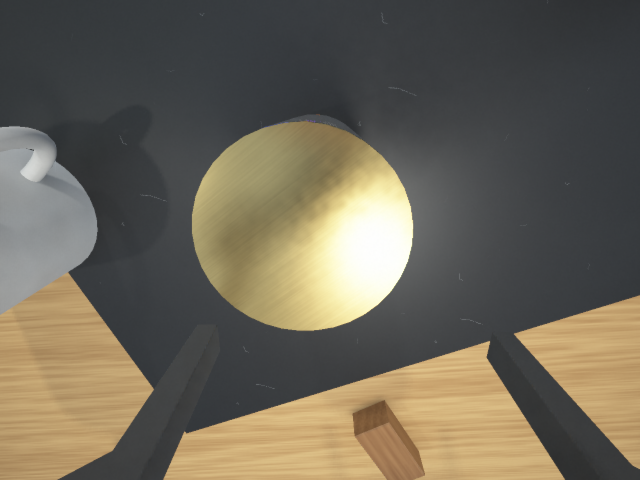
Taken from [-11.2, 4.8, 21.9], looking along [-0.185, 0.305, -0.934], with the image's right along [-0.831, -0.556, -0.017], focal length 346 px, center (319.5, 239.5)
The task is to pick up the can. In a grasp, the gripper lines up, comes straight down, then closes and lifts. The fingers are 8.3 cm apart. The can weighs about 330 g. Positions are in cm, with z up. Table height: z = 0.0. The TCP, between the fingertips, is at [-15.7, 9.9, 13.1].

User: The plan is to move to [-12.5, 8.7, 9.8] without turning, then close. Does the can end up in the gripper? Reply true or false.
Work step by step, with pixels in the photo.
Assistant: Open fingertips: [183, 219] and [409, 224]
Their height above the table: 9.8 cm
Way in: clear.
The fingers overlap it by 2.4 cm from their tips.
Width at the pads: 6.6 cm
Once gripped, the pads press on it head-on.
Weight: about 330 g
Center of mass: [310, 192], 0.3 cm horizontally from the middle of where it's gripped
The pads can hold that.
Answer: true

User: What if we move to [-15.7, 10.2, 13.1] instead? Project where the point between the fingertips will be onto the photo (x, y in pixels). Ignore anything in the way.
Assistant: [349, 346]

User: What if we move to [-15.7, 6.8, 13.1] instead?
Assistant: [418, 266]
